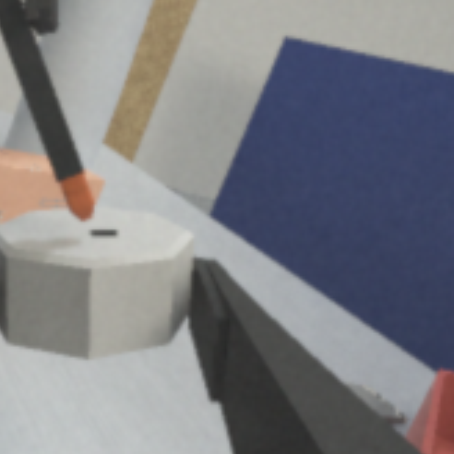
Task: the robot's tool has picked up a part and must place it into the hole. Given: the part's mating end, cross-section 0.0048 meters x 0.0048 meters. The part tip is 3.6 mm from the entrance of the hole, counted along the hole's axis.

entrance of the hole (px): (103, 232)
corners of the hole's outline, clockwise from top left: (89, 229), (117, 229), (118, 237), (89, 236)
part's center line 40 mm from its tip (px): (8, 8)
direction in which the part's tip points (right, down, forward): [0.33, 0.93, 0.17]
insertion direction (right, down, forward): [-0.03, 0.99, 0.17]
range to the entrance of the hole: 12.0 cm
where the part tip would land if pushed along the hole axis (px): (86, 237)
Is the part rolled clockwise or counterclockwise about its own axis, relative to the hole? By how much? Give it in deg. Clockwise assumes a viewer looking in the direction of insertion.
Can't tell exactly from this view: somewhere between 15° clockwise and 35° counterclockwise. A closer look or another angle would help.
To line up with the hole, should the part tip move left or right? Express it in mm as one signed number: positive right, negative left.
3.3
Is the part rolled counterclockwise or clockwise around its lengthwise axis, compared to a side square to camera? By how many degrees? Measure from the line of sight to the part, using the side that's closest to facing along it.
Hard to tell from this view: somewhere between 7° clockwise and 43° counterclockwise. I'd look again from closer, or from another side.
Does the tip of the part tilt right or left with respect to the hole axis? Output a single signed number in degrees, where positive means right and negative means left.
21
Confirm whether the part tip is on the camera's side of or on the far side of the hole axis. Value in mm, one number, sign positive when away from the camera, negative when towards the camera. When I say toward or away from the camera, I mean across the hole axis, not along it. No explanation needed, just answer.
-3.3
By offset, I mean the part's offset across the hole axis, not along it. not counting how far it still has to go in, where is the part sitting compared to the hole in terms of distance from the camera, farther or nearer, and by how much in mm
nearer, 3.3 mm
